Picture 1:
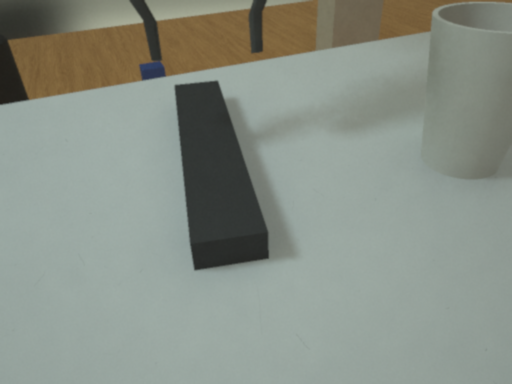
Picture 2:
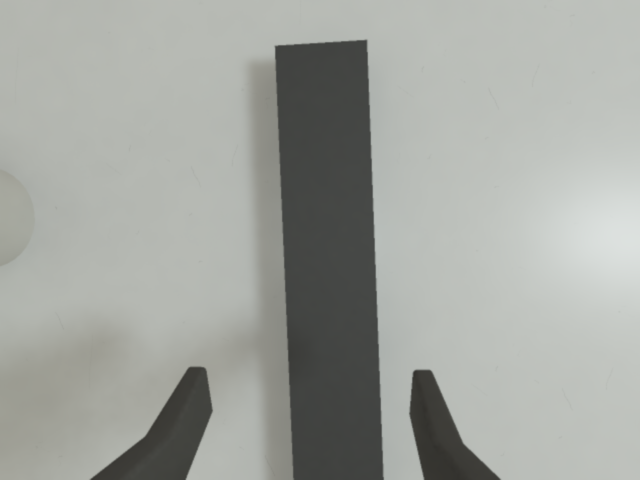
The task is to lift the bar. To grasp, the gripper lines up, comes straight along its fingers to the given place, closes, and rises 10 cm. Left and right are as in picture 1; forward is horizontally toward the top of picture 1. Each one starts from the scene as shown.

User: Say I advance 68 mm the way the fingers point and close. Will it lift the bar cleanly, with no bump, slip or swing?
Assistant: Yes

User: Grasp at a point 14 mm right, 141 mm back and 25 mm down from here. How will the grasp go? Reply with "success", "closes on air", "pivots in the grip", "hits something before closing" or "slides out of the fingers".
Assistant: closes on air

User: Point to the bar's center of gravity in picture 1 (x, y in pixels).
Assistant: (209, 149)
